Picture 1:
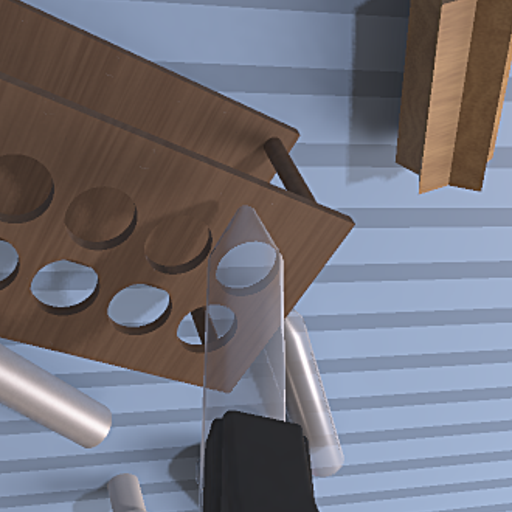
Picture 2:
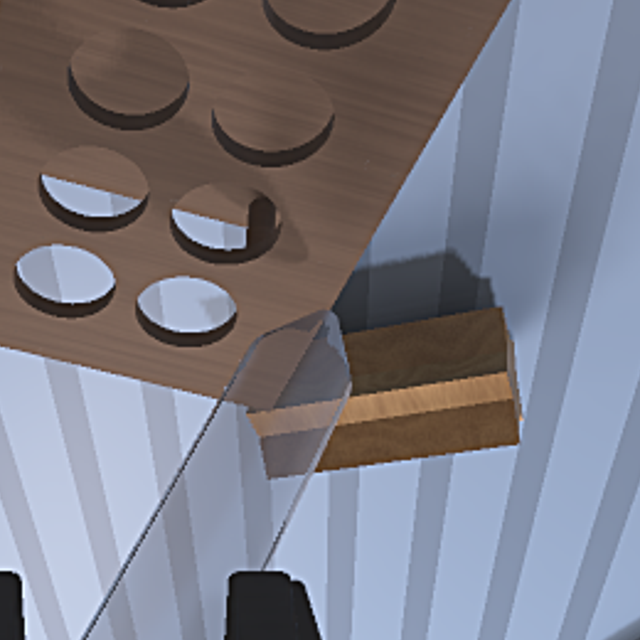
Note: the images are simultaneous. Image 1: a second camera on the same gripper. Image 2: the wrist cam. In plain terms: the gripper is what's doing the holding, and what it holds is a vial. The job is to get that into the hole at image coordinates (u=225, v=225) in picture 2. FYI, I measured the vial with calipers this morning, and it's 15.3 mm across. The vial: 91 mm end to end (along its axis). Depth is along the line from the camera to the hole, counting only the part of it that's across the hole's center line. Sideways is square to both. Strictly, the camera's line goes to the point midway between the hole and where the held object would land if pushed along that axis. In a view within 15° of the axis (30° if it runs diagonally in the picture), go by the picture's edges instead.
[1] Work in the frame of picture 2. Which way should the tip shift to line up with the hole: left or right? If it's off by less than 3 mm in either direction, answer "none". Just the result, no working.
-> left

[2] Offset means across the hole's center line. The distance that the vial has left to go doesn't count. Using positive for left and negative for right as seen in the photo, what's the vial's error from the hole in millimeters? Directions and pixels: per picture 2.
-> -15 mm

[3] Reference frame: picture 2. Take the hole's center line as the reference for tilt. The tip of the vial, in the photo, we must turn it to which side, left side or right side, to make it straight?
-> left

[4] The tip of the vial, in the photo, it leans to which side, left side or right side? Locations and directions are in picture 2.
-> right

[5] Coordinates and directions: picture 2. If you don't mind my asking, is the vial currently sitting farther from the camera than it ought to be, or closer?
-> farther

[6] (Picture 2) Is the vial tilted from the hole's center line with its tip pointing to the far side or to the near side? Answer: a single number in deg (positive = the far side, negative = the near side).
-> 13

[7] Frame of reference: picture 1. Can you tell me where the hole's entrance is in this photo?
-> [178, 245]

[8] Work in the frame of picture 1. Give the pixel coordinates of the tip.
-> [245, 212]

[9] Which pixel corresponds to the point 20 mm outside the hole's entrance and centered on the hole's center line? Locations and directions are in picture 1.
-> [199, 302]

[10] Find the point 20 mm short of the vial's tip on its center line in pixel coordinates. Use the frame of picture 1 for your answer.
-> [245, 288]

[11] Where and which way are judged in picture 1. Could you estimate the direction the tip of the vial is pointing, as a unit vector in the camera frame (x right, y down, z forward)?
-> [0.04, -0.89, 0.45]

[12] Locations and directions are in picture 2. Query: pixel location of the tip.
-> [325, 320]

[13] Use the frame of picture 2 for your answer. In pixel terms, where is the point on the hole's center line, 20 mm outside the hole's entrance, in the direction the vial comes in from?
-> [215, 331]

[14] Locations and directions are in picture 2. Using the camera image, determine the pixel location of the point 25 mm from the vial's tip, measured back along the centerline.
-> [270, 425]

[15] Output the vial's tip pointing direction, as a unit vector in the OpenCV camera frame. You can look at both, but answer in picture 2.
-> [0.42, -0.66, 0.63]

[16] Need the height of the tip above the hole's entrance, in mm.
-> 9

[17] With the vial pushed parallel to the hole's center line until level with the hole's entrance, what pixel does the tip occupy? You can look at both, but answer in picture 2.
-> [326, 277]

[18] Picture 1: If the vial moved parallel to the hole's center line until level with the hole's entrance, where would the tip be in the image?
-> [234, 189]
